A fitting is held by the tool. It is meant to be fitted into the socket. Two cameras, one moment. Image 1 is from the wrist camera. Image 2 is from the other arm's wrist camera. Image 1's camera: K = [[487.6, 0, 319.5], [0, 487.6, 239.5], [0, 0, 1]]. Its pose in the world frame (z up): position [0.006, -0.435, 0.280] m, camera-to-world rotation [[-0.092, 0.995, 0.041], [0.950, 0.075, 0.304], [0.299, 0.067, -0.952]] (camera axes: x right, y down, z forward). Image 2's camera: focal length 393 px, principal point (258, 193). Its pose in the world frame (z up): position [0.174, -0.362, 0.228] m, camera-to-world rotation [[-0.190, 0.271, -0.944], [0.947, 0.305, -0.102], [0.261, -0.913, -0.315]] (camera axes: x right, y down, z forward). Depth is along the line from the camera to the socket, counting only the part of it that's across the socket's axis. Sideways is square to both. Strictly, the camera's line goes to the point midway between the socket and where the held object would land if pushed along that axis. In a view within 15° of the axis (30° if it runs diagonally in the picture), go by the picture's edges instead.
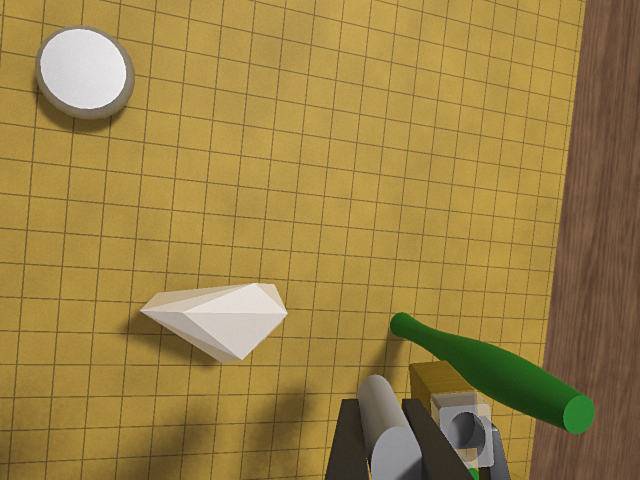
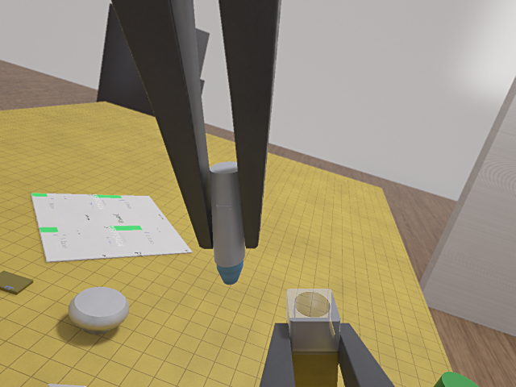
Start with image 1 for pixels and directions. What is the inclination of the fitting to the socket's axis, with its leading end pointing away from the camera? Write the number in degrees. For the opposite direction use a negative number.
-1
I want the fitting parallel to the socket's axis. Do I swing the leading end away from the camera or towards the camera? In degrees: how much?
1° away
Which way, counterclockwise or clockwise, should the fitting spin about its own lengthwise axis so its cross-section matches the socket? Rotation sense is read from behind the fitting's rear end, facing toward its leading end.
counterclockwise
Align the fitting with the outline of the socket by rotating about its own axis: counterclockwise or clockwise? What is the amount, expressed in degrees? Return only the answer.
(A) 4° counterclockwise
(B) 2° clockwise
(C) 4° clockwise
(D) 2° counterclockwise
A
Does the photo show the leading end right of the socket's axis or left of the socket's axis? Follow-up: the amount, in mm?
18 mm left
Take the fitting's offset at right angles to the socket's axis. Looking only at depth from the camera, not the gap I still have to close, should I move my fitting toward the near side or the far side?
Toward the far side.
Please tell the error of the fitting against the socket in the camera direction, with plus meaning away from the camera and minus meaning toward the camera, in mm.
-25 mm
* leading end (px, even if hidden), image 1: (370, 392)
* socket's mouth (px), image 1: (466, 437)
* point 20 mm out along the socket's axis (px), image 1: (492, 473)
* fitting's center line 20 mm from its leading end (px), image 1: (381, 423)
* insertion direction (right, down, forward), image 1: [-0.02, -0.04, 1.00]
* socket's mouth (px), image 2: (311, 303)
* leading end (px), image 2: (230, 279)
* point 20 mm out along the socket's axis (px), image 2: (313, 244)
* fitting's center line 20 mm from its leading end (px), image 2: (228, 226)
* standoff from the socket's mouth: 0 mm
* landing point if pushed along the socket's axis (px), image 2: (230, 280)
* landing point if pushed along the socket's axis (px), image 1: (370, 392)
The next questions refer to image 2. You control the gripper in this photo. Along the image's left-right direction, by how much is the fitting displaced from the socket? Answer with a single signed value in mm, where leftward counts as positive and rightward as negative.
+27 mm
